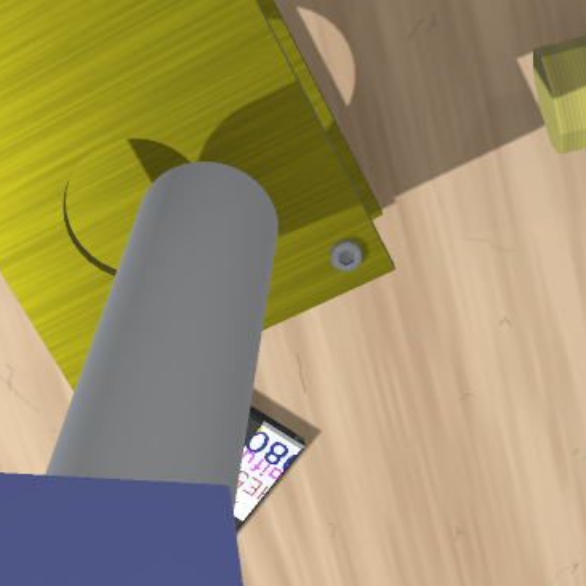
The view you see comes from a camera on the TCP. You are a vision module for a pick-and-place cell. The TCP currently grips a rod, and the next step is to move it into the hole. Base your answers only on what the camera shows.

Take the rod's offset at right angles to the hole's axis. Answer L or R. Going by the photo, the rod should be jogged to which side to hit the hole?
L

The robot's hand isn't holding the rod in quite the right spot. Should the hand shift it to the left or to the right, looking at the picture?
It should shift it to the left.

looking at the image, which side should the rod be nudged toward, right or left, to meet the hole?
left

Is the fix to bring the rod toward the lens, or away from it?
Away from the lens, 3.9 mm.

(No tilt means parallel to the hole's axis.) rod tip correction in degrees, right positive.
-2

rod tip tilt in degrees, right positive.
2

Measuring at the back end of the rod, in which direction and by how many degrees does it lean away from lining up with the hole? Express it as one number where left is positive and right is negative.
+2°

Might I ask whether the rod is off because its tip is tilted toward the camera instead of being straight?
Yes

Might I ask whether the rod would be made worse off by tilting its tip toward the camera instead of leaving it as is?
Yes
